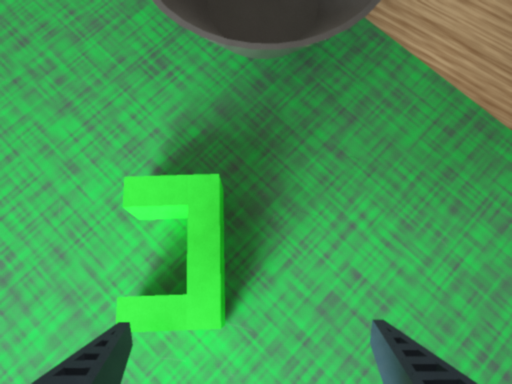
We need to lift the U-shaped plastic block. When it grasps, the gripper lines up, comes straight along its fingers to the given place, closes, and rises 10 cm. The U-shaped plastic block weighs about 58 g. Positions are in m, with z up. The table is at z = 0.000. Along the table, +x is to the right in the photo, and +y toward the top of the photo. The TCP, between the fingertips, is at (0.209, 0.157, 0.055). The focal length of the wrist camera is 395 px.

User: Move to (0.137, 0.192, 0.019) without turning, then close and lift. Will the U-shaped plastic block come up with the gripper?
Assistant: No

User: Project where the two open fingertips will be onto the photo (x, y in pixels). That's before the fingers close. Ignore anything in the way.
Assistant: (12, 253) and (201, 252)
